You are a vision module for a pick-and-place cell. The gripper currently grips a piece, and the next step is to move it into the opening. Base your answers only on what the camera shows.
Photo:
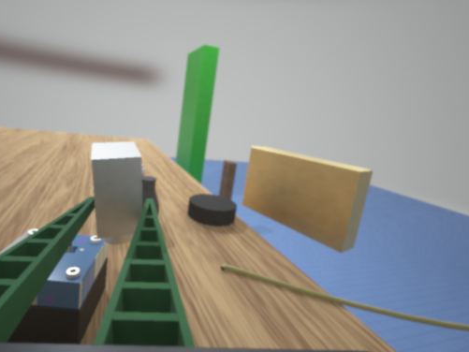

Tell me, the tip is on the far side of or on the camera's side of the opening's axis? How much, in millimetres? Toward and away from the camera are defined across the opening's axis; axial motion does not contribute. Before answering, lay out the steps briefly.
Tip at (119, 235), opening at (53, 247)
Gap along the axis ≈ 10.7 mm
Pushed straight in, it lands at (117, 255)
Its miss has a component of 11.8 px towards the camera
Scale that way ≈ 1.03 px/mm
Offset = 11.8 / 1.03 = 11.5 mm
Answer: 11.5 mm to the camera's side
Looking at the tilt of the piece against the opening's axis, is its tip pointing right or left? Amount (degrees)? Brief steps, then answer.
Tip at (119, 235)
30 mm back along its center line: (116, 180)
If it were straight, that would be at (123, 179)
The difference has a component of 7.5 px left
At about 2.12 px/mm, that's 7.5 / 2.12 = 3.5 mm
Its upper end leans asin(3.5 / 30) = 7° that way, so its tip points right
Answer: 7 degrees right
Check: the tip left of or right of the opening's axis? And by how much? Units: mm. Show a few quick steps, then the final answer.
Tip at (119, 235), opening at (53, 247)
Gap along the axis ≈ 10.7 mm
Pushed straight in, it lands at (117, 255)
Its miss has a component of 64.9 px right
Scale that way ≈ 2.08 px/mm
Offset = 64.9 / 2.08 = 31.2 mm
Answer: 31.2 mm right
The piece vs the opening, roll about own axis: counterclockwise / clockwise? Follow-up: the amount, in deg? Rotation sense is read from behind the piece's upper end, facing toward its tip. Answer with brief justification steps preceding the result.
Across its tip, its midline runs from (100, 238) to (136, 233)
Matched to the opening, that would run from (101, 235) to (136, 236)
So it's rolled about 18° counterclockwise
Answer: 18 degrees counterclockwise
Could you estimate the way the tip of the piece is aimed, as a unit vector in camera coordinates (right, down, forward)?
[-0.03, 0.96, 0.28]
